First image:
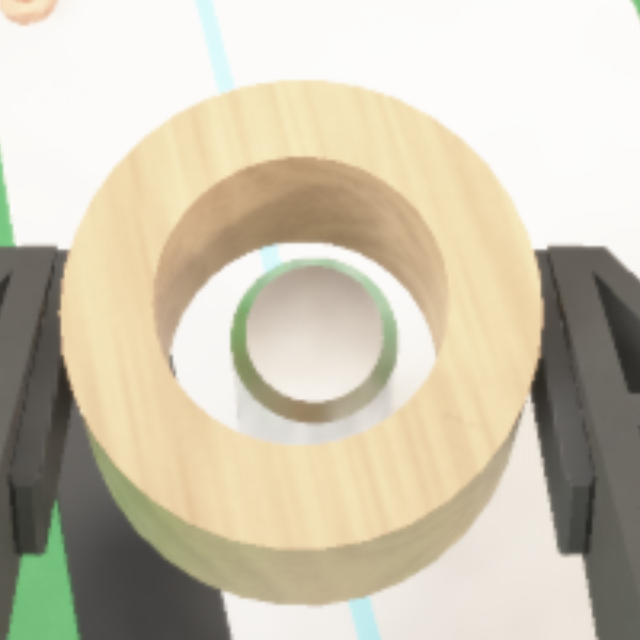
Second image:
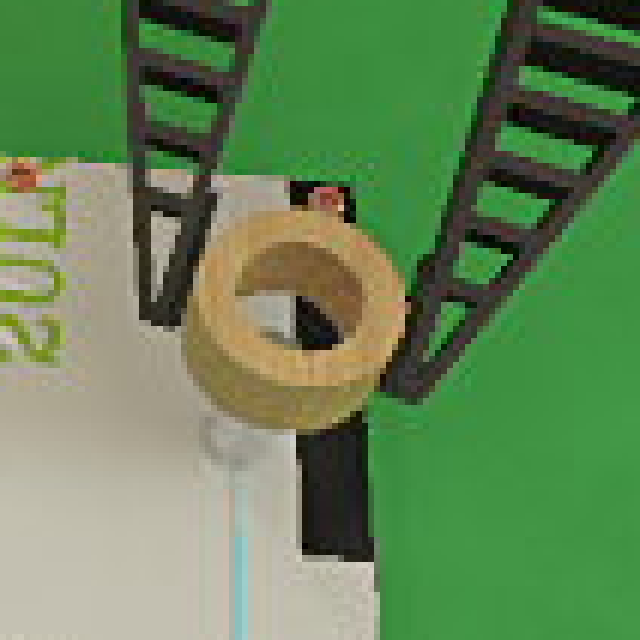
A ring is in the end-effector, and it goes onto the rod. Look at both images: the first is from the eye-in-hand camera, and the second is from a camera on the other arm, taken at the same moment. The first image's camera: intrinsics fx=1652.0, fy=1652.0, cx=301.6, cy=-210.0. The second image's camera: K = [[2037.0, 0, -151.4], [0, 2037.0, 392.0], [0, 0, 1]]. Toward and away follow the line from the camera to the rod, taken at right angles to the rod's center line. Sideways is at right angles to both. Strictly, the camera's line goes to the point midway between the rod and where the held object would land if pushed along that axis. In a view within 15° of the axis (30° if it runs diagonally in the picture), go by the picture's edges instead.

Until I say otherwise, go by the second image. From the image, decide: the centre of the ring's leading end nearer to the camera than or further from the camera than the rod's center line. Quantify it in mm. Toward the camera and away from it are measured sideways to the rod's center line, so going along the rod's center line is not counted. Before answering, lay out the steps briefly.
The second image: leading end at (279, 344), rod at (269, 358)
The first image: leading end at (302, 369), rod at (314, 331)
Let g be the gap along the axis, d the offset away from the second image's camera, and s the offset to the right in the second image
s ≈ 0.6 mm
In the second image it looks 2.8 mm out along the axis: 0.55 g + 0.84 d = 2.8
In the first image it looks -2.7 mm out along the axis: 0.35 g - 0.93 d + 0.08 s = -2.7
Solving: g = 0.4 mm, d = 3.1 mm
Answer: 3.1 mm further
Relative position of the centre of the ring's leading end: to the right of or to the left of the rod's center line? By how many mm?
0.6 mm right
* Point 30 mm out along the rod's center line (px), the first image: (316, 157)
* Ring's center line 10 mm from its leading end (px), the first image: (301, 320)
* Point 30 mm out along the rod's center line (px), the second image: (312, 256)
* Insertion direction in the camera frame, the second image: [-0.03, 0.49, 0.87]
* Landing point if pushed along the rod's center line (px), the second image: (279, 345)
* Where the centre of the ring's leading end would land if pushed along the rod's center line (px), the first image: (302, 371)
